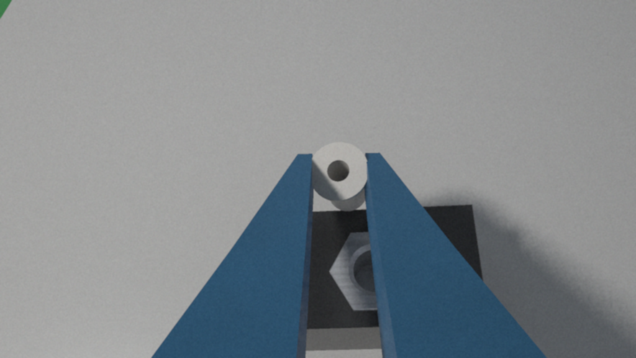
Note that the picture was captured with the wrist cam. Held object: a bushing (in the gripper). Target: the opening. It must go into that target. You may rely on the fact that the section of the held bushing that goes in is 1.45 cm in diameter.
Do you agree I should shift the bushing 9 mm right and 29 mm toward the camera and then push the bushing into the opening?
Not yet. Swing the bushing's upper end 5 degrees right and 10 degrees away from the camera, pivoting on its bottom. Then make that move, and slide it straight in.
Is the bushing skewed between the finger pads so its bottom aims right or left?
right
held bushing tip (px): (347, 191)
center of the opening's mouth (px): (375, 269)
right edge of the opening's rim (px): (397, 268)
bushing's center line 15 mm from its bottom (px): (342, 181)
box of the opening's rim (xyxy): [353, 248, 397, 290]
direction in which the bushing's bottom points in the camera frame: [0.16, 0.27, 0.95]
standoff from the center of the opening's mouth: 2 mm
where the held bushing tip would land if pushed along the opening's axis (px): (348, 194)
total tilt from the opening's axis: 11 degrees
